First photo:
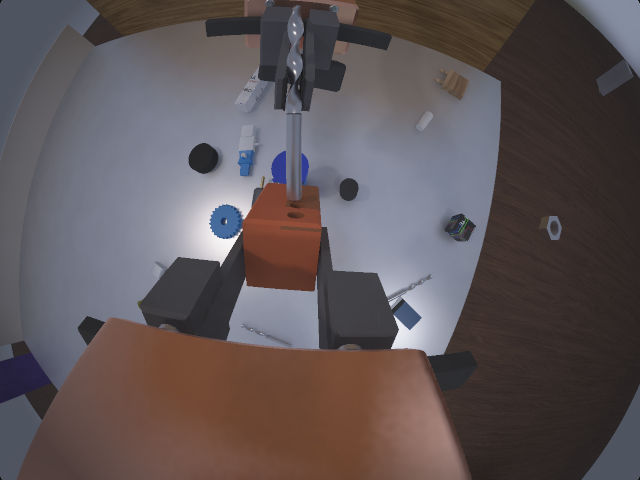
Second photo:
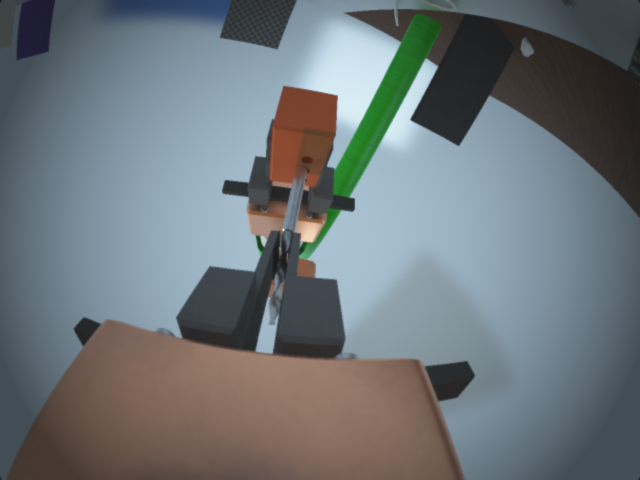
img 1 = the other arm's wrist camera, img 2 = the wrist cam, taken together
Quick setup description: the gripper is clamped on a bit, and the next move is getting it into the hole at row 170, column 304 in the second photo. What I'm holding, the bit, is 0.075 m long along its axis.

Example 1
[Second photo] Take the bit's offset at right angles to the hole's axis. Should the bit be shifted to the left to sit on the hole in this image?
No

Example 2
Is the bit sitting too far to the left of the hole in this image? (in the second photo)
Yes

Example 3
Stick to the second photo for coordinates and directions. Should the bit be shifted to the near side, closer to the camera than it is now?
No

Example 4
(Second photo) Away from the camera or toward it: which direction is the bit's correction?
Away from the camera.

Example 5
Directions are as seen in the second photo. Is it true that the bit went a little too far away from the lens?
No

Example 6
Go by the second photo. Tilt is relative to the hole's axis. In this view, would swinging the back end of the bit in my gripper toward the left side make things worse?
Yes
